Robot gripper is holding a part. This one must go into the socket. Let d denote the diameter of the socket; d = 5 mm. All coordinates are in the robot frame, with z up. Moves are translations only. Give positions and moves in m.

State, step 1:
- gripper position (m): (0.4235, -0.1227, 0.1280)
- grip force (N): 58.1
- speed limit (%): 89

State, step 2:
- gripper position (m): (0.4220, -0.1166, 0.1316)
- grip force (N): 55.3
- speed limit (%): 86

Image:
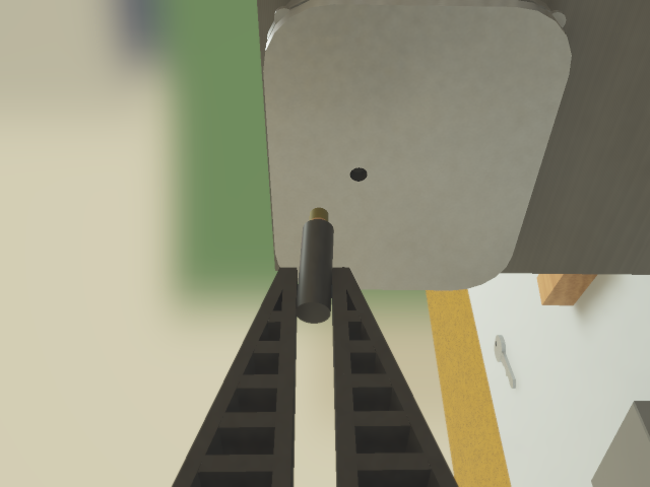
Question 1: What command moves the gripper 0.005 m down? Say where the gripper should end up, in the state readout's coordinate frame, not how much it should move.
(0.4220, -0.1166, 0.1266)

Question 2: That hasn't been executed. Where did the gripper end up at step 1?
(0.4235, -0.1227, 0.1280)

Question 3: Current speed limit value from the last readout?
86%

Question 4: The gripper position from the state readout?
(0.4220, -0.1166, 0.1316)
